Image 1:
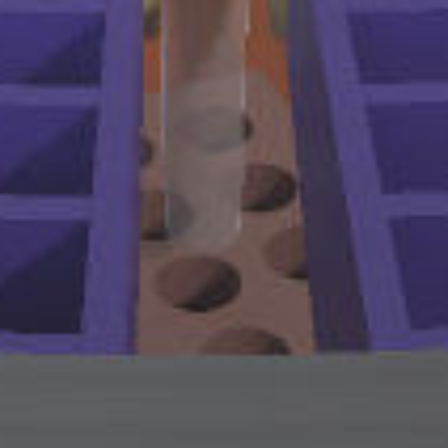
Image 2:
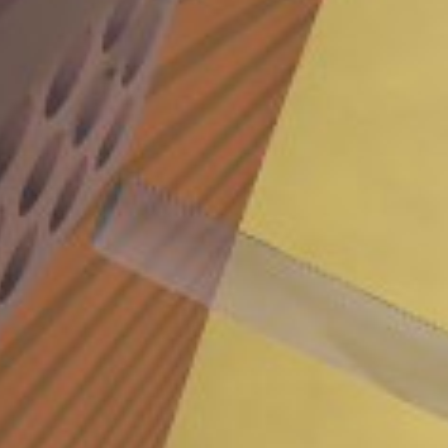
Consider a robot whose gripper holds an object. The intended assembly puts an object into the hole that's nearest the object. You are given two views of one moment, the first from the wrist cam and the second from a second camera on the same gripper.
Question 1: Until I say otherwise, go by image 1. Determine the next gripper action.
It's lined up and straight, so push it straight in.
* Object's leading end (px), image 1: (202, 230)
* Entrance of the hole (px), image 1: (197, 282)
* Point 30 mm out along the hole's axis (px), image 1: (198, 74)
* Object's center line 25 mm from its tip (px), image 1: (204, 50)
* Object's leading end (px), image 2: (106, 210)
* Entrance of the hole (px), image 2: (41, 173)
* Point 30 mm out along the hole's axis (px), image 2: (293, 295)
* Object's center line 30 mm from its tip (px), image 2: (361, 334)
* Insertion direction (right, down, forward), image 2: [-0.89, -0.43, -0.14]
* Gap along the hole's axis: 8 mm
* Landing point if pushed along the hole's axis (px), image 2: (39, 177)
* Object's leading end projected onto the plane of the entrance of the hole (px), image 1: (201, 282)
